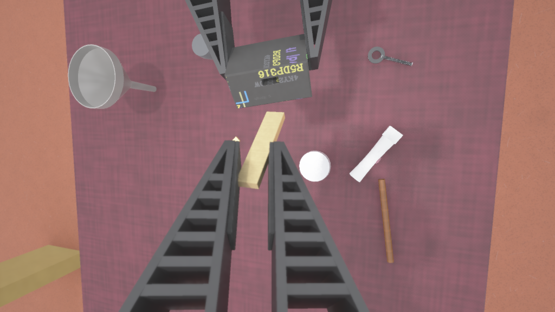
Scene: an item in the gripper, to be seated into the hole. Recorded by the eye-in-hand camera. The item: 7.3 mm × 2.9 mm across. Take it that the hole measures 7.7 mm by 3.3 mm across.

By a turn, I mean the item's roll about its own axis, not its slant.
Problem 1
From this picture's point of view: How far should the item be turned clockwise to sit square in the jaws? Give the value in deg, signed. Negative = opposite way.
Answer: 13
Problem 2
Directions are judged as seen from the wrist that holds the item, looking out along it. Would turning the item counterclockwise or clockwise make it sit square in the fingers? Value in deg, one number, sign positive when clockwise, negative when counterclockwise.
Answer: 13
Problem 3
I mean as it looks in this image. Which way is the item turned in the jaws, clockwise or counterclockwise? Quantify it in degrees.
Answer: counterclockwise, 13 deg
